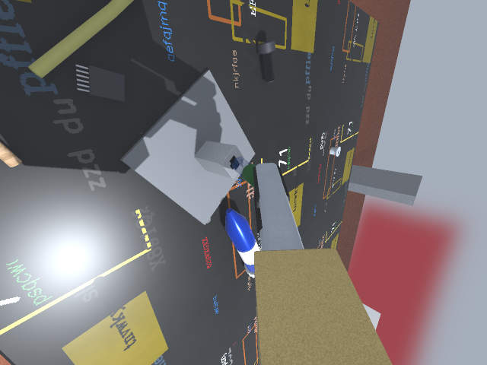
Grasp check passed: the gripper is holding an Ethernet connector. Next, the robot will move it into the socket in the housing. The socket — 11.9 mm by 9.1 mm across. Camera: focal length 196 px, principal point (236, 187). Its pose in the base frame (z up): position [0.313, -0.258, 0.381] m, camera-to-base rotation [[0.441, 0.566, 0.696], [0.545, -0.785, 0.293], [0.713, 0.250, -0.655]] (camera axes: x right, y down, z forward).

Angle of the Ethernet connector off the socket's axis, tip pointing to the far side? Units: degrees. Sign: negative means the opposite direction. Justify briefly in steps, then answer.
Tip at (237, 163)
20 mm back along its center line: (251, 174)
If it were straight, that would be at (255, 167)
The difference has a component of 0.7 px to the near side
At about 0.77 px/mm, that's 0.7 / 0.77 = 0.9 mm
Its rear end leans asin(0.9 / 20) = 3° that way, so its tip points to the far side
Answer: +3
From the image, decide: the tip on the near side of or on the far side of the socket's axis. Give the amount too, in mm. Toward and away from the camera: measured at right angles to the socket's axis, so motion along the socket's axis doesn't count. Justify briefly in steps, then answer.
Tip at (237, 163), socket at (234, 162)
Gap along the axis ≈ 2.0 mm
Pushed straight in, it lands at (235, 162)
Its miss has a component of 0.7 px to the far side
Scale that way ≈ 0.79 px/mm
Offset = 0.7 / 0.79 = 0.9 mm
Answer: far side, 0.9 mm
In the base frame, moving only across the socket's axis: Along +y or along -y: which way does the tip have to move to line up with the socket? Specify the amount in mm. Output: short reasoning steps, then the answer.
Move toward the bottom of the picture ≈ 0.2 mm, along [0.53, -0.85, 0.00]
Move to the far side ≈ -0.9 mm, along [0.85, 0.53, 0.00]
y: 0.2 × -0.85 + -0.9 × 0.53 = -0.6 mm
Answer: -y, 0.6 mm
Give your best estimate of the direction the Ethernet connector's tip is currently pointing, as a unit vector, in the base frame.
[-0.12, 0.28, -0.95]
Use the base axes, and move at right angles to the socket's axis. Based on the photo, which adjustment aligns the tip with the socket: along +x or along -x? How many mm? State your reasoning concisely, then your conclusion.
Move toward the bottom of the picture ≈ 0.2 mm, along [0.53, -0.85, 0.00]
Move to the far side ≈ -0.9 mm, along [0.85, 0.53, 0.00]
x: 0.2 × 0.53 + -0.9 × 0.85 = -0.7 mm
Answer: -x, 0.7 mm
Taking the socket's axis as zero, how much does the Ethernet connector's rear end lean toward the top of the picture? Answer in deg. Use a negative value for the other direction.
-17
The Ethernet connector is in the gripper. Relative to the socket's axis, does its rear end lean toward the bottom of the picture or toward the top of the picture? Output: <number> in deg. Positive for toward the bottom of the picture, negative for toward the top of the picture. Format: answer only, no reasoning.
+17
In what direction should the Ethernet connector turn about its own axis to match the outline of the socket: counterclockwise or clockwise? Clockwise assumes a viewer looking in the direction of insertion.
counterclockwise
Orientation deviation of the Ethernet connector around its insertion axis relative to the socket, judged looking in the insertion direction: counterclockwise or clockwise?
clockwise
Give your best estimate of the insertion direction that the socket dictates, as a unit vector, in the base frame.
[0.00, 0.00, -1.00]
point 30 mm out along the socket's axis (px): (262, 169)
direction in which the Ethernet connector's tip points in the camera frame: [-0.58, -0.52, 0.62]
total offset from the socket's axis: 0.9 mm
